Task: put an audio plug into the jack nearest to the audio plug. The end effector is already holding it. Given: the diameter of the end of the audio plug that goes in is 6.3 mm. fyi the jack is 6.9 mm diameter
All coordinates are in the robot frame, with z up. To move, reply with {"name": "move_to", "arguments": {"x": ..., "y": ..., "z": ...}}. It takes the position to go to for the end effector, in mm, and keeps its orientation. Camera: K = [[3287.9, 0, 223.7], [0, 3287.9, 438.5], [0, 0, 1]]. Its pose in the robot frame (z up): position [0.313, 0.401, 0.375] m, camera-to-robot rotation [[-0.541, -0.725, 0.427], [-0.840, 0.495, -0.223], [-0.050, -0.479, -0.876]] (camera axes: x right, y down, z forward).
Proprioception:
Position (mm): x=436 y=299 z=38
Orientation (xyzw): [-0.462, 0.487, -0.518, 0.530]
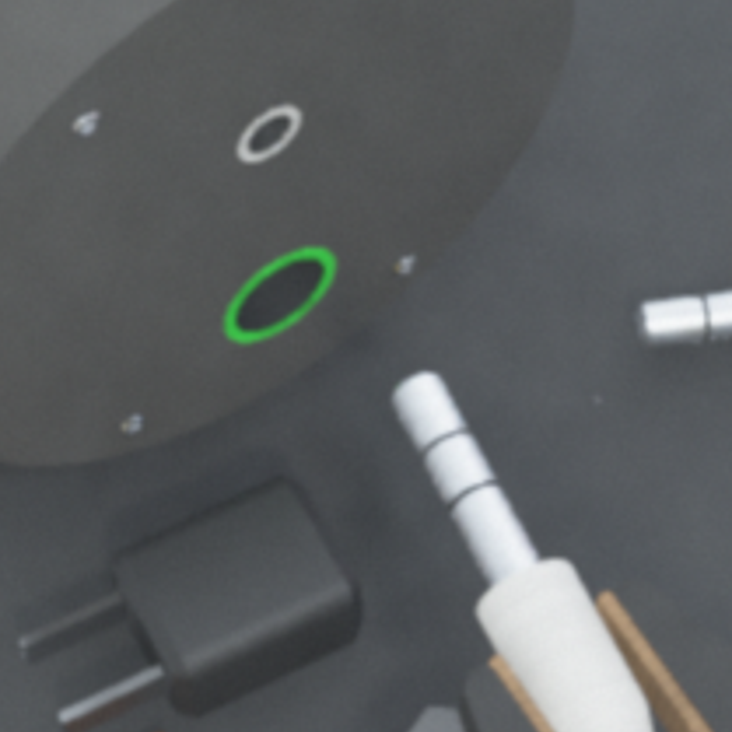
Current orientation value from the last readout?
[-0.462, 0.487, -0.518, 0.530]
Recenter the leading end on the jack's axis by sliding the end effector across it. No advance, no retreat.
{"name": "move_to", "arguments": {"x": 436, "y": 291, "z": 32}}
